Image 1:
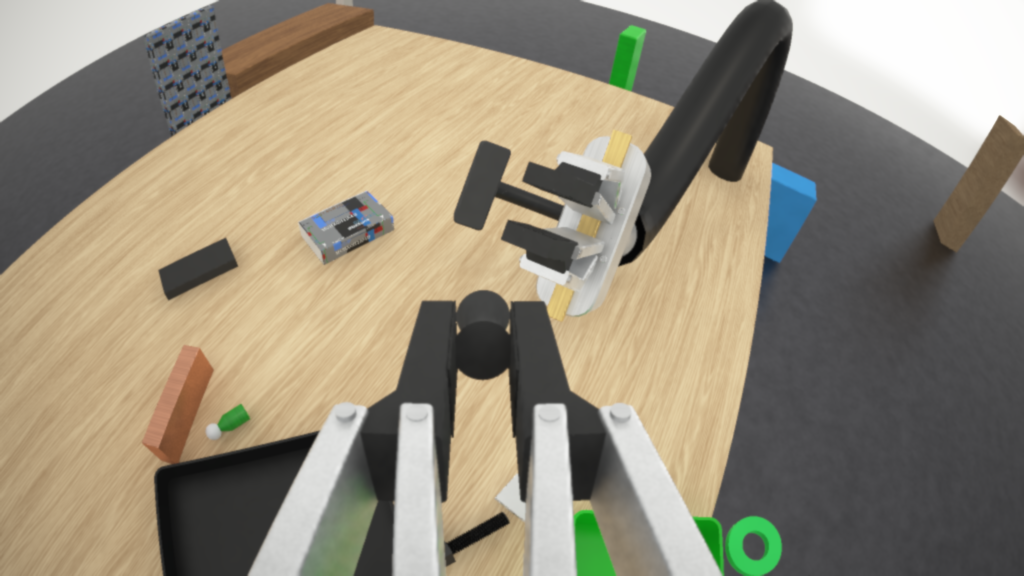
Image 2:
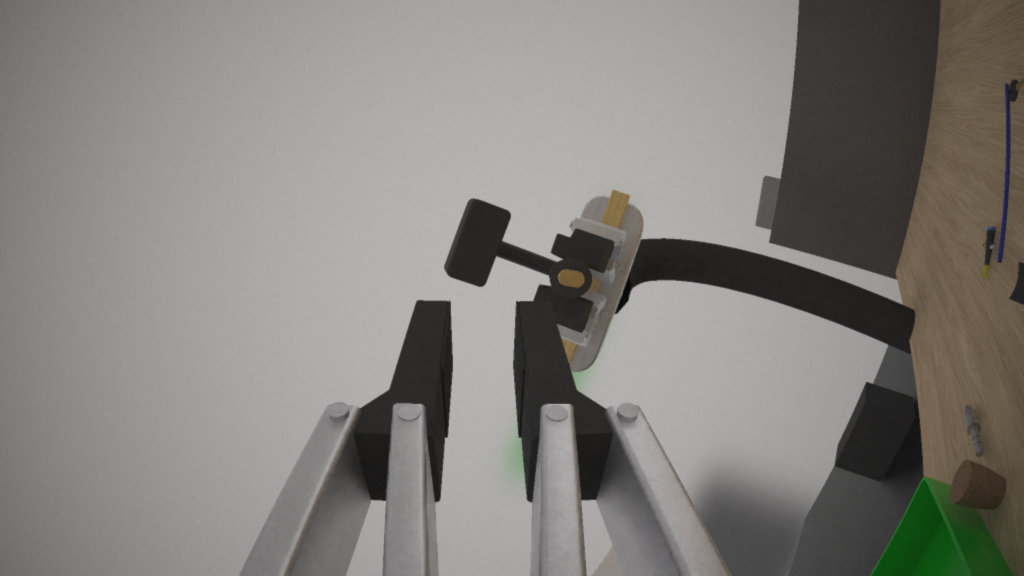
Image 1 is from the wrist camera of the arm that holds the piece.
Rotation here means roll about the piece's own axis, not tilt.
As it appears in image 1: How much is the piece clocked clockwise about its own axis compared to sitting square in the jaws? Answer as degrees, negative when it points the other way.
10
